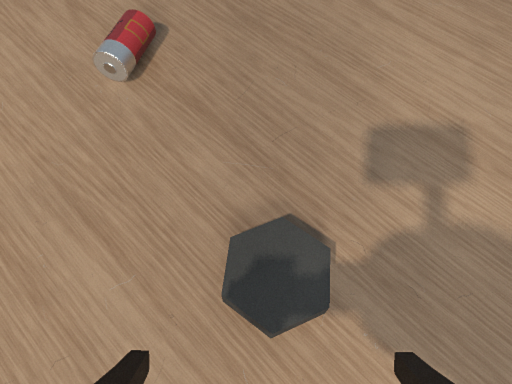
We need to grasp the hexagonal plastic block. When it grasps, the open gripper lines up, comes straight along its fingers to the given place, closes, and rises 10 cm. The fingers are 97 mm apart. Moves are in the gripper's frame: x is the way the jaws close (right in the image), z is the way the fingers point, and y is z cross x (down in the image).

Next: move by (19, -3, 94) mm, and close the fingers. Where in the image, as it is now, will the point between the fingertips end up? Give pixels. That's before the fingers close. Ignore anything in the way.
(293, 278)

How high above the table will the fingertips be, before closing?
14 mm

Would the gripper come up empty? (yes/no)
no

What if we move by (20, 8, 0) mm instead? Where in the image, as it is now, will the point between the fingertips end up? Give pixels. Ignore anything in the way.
(321, 379)

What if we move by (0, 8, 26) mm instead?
(268, 347)

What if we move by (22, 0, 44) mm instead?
(309, 315)
